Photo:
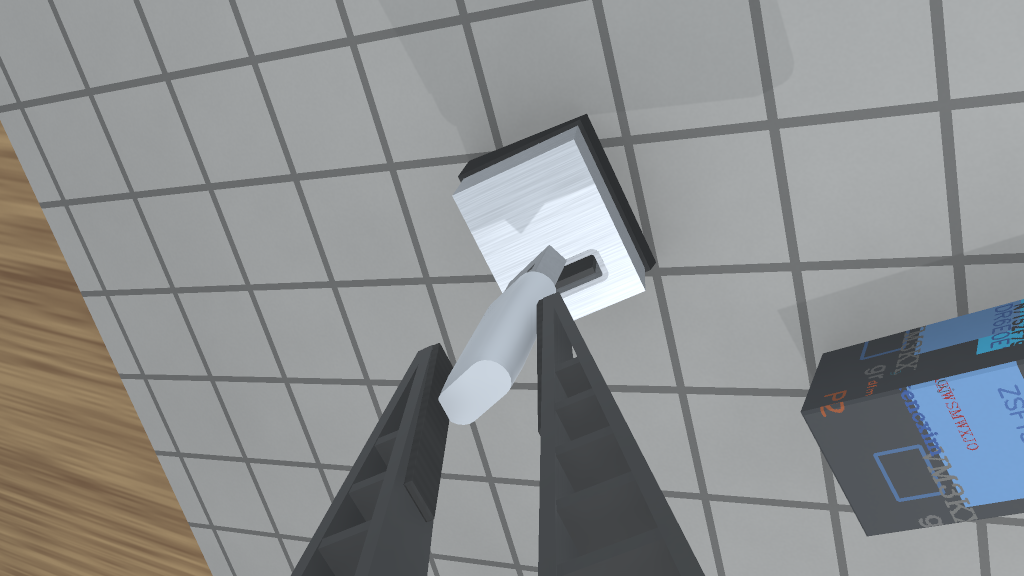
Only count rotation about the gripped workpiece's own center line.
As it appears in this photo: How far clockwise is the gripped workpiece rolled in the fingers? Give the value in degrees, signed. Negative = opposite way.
-24

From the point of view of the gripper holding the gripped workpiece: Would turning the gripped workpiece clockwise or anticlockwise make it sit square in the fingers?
clockwise
